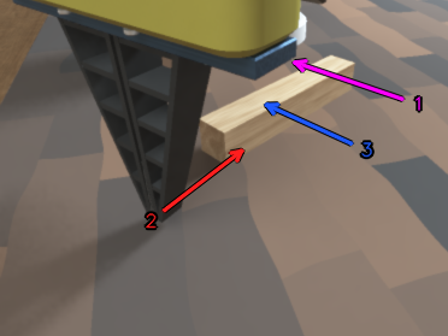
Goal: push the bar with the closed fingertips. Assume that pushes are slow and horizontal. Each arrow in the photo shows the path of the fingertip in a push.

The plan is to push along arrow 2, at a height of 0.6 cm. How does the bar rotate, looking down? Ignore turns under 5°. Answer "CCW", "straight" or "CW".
straight
